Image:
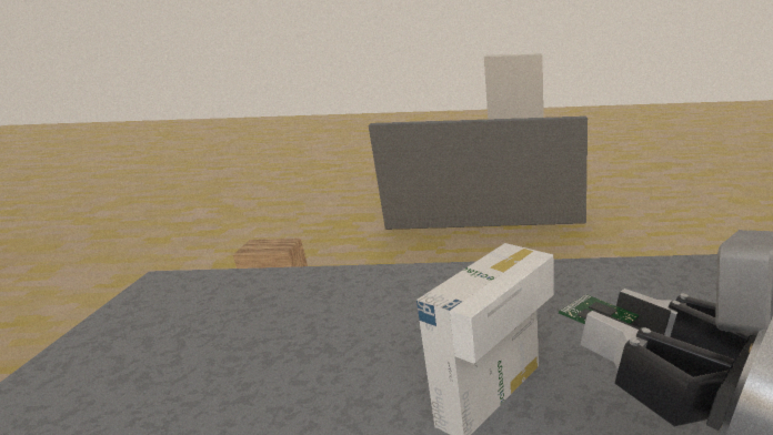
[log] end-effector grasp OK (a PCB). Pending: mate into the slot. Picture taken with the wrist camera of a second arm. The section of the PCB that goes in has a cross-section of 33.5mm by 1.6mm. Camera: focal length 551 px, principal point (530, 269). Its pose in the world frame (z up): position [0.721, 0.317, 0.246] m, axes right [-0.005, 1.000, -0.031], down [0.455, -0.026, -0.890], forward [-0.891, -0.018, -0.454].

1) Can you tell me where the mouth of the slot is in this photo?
(505, 302)
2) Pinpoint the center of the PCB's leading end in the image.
(572, 303)
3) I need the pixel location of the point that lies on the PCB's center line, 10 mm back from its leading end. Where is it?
(587, 309)
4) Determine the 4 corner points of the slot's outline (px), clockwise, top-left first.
(487, 313), (521, 287), (521, 291), (487, 317)
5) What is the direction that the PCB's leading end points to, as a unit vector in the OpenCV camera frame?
[-0.83, -0.33, 0.44]
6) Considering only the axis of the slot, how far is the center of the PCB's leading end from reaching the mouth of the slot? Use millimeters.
32.8 mm
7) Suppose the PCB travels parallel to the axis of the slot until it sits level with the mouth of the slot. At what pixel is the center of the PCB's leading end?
(524, 289)
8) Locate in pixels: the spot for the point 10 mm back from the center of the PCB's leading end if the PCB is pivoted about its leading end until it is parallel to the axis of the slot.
(588, 307)
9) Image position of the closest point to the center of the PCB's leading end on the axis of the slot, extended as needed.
(555, 316)
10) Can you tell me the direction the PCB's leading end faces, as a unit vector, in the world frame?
[-0.54, -0.83, 0.12]
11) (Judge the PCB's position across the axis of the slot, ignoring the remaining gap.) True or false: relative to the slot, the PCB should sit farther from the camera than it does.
False
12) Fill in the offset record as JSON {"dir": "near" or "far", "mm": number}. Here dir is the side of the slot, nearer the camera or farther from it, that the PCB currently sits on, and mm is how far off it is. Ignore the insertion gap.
{"dir": "far", "mm": 17.2}
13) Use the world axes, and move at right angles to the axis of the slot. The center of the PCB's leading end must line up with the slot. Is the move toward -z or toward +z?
+z
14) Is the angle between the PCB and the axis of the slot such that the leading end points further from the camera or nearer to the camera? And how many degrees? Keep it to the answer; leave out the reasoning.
Nearer, 3 deg
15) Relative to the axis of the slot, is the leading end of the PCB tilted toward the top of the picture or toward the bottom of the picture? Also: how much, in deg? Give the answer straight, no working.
Up, 6 deg
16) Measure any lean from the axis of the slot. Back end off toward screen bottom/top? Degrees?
Toward screen bottom, 6°
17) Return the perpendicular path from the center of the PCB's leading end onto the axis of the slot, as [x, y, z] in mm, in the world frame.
[16.9, -10.5, 1.6]
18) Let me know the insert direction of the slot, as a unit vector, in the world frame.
[-0.53, -0.85, 0.00]
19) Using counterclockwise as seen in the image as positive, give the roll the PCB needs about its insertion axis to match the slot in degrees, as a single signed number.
10
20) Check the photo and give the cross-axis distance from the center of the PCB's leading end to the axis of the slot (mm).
19.9 mm
